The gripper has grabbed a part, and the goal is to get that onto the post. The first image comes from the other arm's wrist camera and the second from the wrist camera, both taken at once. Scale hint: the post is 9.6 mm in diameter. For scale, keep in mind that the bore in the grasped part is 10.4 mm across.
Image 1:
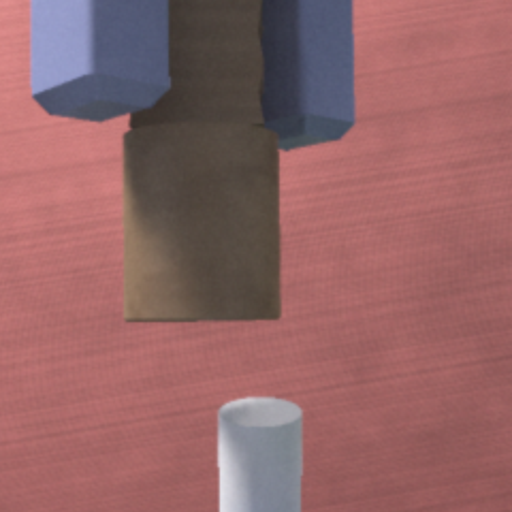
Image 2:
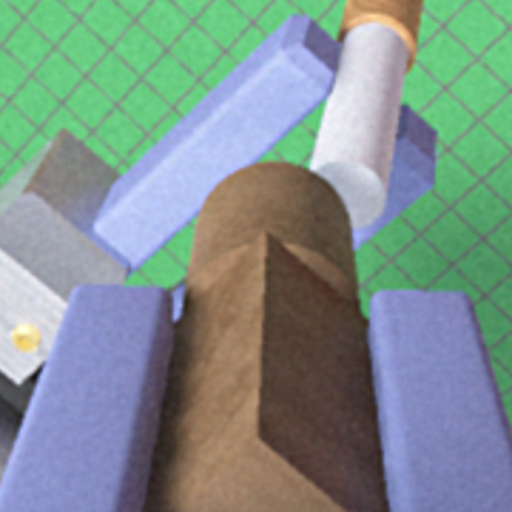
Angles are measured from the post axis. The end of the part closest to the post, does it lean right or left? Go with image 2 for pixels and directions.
It leans left.
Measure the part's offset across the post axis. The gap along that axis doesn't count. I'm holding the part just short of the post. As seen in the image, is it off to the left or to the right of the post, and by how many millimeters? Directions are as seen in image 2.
To the left, 7 mm
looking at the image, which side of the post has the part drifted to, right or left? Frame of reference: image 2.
left
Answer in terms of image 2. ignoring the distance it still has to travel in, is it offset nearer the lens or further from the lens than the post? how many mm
nearer the lens, 1 mm
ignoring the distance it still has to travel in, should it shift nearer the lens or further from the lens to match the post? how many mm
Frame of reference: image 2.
further from the lens, 1 mm
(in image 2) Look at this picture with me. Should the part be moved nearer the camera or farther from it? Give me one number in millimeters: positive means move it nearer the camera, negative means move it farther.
-1 mm
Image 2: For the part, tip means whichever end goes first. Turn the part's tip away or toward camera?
toward
